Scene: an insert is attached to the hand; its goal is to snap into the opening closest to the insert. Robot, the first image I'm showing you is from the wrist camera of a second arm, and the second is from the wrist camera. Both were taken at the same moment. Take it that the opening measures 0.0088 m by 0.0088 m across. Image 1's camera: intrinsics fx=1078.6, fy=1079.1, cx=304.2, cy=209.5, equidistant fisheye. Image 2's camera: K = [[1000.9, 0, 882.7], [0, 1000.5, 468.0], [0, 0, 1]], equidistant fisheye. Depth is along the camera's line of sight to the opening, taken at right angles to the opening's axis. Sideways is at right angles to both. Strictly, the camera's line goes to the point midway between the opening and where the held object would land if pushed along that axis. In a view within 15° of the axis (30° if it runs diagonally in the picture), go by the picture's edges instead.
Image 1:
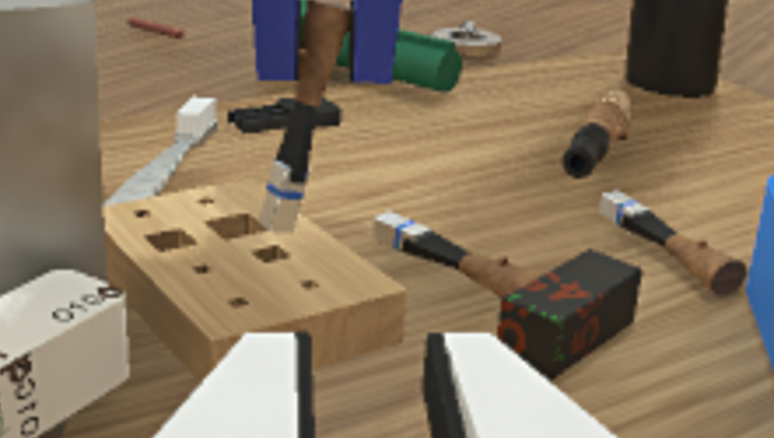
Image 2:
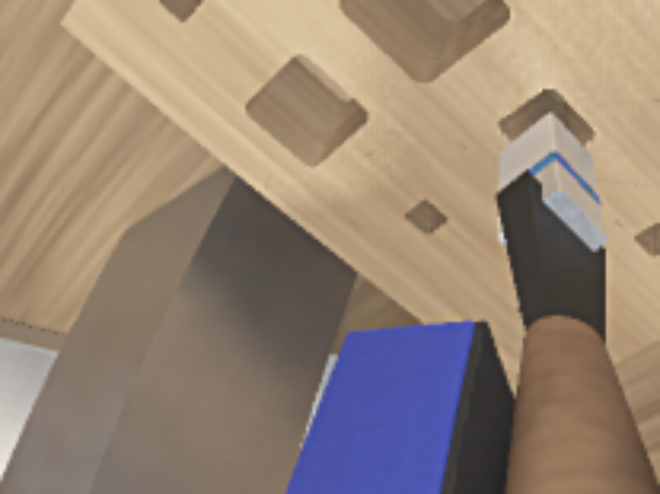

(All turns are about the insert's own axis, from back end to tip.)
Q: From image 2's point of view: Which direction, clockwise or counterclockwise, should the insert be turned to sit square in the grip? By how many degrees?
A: 30 degrees clockwise
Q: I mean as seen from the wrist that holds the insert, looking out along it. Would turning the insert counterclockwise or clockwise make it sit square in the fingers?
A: Clockwise
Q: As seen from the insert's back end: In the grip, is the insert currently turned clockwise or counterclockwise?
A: Counterclockwise
